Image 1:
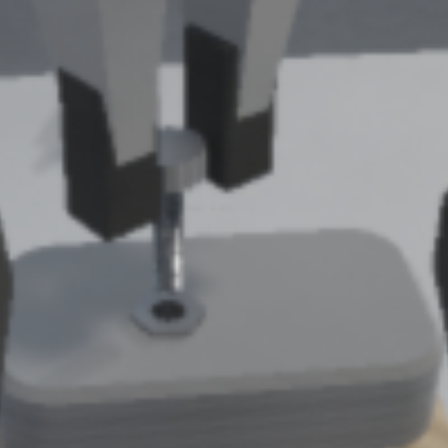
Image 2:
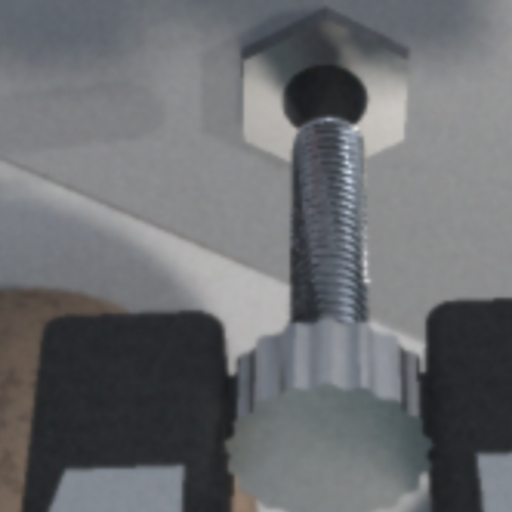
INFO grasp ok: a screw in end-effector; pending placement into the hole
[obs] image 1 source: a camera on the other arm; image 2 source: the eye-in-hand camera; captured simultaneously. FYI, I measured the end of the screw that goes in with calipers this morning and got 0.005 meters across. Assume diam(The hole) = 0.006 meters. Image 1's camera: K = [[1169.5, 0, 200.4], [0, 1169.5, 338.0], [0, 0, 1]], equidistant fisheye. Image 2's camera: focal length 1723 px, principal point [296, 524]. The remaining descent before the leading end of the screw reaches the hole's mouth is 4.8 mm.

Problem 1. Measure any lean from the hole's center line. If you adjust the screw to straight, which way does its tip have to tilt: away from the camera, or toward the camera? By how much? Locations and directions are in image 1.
Toward the camera, 2.4 degrees
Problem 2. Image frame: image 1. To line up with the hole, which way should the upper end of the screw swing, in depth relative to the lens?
Away from the lens
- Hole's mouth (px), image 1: [168, 310]
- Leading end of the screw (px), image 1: [168, 287]
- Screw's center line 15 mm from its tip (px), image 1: [168, 213]
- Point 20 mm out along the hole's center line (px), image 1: [167, 210]
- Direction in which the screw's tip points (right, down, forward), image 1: [-0.01, 0.76, 0.65]
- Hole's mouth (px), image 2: [325, 101]
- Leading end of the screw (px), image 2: [328, 145]
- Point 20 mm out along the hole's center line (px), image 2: [333, 297]
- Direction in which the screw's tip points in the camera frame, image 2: [0.01, -0.78, 0.63]
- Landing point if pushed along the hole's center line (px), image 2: [326, 101]
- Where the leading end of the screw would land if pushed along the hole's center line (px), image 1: [169, 310]
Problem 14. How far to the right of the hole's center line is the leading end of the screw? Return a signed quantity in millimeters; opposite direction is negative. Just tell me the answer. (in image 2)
0.1
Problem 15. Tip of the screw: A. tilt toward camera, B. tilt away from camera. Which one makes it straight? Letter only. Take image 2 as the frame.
B
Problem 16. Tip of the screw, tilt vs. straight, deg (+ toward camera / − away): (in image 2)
1.7°
